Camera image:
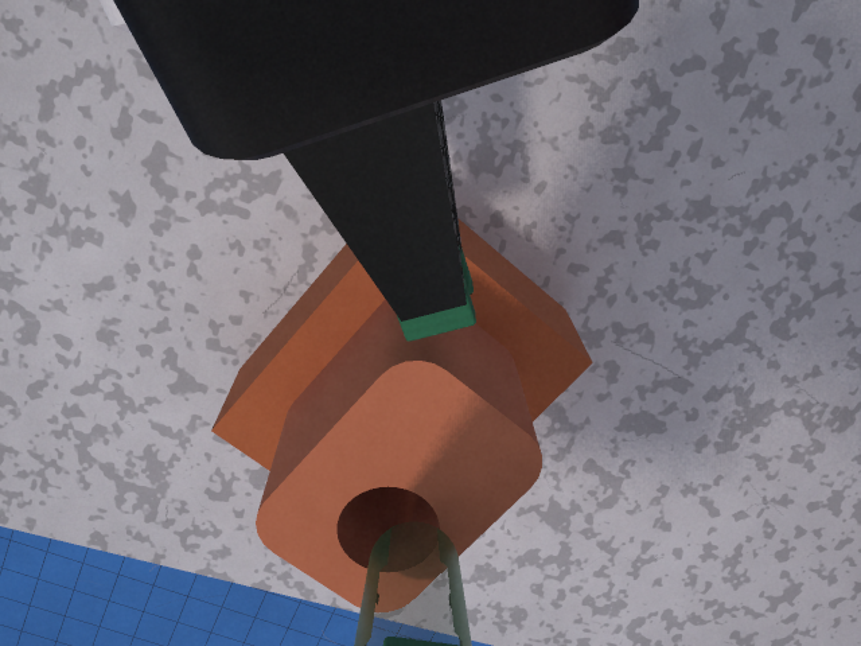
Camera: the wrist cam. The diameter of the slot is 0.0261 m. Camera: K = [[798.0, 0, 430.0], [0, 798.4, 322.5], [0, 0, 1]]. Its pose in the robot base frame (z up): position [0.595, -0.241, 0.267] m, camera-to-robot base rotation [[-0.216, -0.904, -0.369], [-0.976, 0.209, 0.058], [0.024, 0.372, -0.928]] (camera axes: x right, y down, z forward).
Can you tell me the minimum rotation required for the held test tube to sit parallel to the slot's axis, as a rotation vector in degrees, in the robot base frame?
[-4, -19, 0]

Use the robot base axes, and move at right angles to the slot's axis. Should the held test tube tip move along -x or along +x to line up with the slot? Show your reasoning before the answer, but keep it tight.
Move right ≈ -6.6 mm, along [-0.24, -0.97, 0.00]
Move to the far side ≈ -5.1 mm, along [-0.97, 0.24, 0.00]
x: -6.6 × -0.24 + -5.1 × -0.97 = 6.5 mm
Answer: +x

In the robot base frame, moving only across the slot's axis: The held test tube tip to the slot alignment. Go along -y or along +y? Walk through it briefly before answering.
Move right ≈ -6.6 mm, along [-0.24, -0.97, 0.00]
Move to the far side ≈ -5.1 mm, along [-0.97, 0.24, 0.00]
y: -6.6 × -0.97 + -5.1 × 0.24 = 5.2 mm
Answer: +y

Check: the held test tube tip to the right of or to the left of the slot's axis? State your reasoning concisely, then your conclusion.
Tip at (414, 564), slot at (388, 530)
Gap along the axis ≈ 6.9 mm
Pushed straight in, it lands at (414, 547)
Its miss has a component of 25.8 px right
Scale that way ≈ 3.93 px/mm
Offset = 25.8 / 3.93 = 6.6 mm
Answer: right

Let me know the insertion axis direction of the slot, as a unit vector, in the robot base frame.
[0.00, 0.00, -1.00]

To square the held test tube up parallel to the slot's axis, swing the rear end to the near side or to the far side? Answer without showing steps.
far side

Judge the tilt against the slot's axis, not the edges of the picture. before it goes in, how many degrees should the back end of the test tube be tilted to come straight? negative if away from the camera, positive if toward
-19°

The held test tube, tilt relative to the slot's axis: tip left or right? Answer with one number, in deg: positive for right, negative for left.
1

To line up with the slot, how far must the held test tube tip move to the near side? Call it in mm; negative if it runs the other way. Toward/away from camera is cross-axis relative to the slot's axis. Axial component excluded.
5.1

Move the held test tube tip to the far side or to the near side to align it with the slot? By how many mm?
5.1 mm to the near side
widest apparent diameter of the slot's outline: 103 px
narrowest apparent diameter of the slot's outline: 85 px
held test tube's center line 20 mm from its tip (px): (413, 595)
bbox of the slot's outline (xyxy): [336, 486, 439, 572]
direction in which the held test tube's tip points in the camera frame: [-0.02, -0.04, 1.00]
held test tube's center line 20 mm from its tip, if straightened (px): (414, 623)
